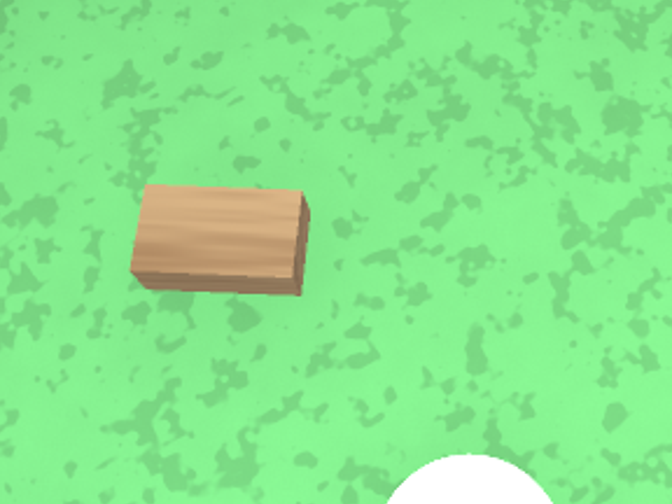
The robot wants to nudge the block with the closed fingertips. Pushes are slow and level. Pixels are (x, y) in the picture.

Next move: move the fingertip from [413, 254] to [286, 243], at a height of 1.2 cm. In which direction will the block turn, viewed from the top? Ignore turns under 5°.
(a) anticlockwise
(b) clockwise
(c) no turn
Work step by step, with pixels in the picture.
In the picture, it goes mostly left.
The center of mass is at [223, 240].
The push's line passes through the center of mass.
Pushing left, through the center of mass, slides it with almost no turn.
Answer: c
